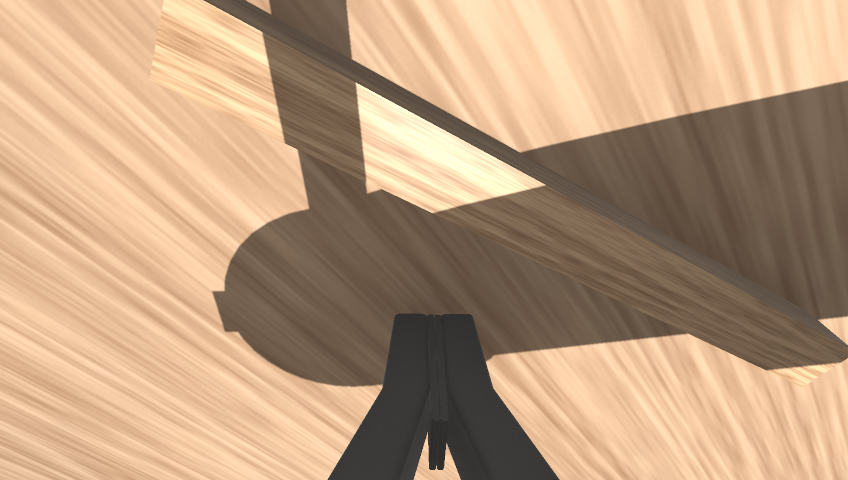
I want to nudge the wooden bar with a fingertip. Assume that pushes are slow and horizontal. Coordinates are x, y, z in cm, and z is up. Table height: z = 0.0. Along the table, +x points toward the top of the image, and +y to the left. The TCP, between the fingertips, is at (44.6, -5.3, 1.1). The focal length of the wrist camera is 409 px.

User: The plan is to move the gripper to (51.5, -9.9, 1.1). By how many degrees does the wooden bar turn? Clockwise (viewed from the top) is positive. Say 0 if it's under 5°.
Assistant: 29

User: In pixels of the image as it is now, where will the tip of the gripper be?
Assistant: (642, 115)
